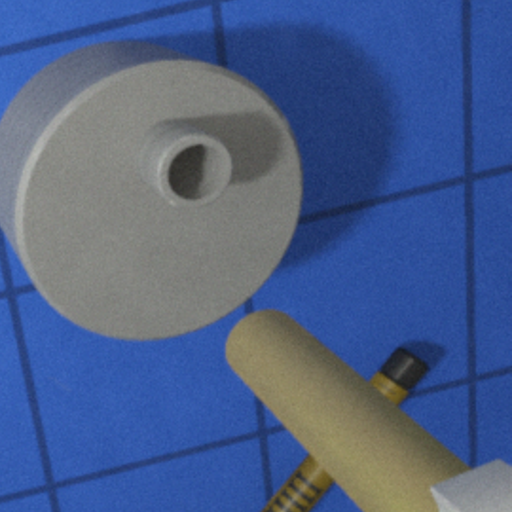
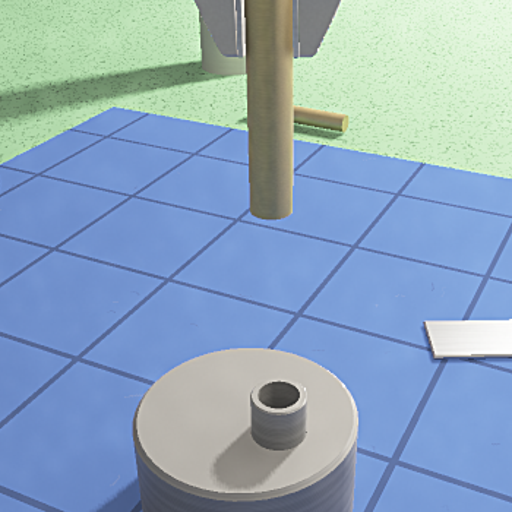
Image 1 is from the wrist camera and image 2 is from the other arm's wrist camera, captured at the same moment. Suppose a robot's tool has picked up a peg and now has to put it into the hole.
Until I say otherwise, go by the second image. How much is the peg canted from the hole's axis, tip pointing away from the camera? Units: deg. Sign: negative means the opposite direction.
0

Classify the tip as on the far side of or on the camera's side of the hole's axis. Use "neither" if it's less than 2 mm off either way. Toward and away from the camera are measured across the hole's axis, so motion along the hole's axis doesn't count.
far side
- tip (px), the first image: [262, 344]
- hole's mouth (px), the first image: [195, 172]
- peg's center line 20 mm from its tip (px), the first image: [358, 436]
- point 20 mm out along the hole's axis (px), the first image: [251, 209]
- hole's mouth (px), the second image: [278, 394]
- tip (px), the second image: [271, 210]
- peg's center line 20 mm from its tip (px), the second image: [270, 129]
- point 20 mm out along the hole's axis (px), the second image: [278, 328]
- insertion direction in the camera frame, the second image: [-0.01, 0.86, 0.51]
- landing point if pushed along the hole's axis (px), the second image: [273, 360]
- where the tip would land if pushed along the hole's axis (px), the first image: [138, 225]
